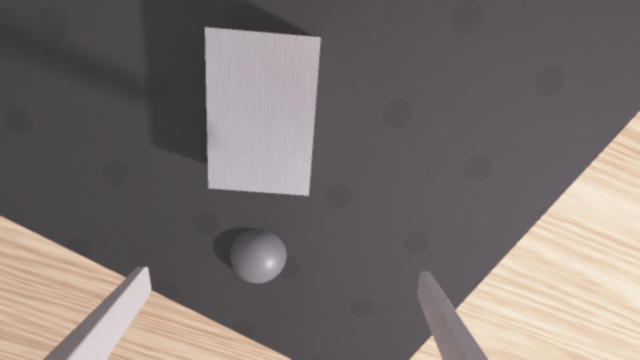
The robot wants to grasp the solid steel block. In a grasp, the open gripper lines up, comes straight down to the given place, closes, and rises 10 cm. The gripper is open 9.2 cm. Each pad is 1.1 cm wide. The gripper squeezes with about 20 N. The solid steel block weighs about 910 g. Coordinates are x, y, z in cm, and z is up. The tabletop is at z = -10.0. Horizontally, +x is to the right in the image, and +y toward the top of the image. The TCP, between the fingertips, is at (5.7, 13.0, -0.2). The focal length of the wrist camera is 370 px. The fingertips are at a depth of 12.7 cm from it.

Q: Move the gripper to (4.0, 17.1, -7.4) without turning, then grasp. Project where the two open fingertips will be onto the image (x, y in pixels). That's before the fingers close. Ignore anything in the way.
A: (164, 120) and (353, 124)

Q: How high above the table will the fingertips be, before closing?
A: 2.6 cm

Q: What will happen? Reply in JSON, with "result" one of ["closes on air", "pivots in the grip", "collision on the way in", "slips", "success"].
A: {"result": "success"}

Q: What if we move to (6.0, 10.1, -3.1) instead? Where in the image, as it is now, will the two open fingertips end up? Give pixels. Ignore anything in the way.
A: (193, 296) and (401, 299)

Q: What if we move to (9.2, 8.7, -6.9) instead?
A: (277, 274) and (443, 276)

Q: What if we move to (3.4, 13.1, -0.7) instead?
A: (88, 268) and (349, 272)

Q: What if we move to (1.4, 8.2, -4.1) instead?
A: (108, 316) and (299, 318)
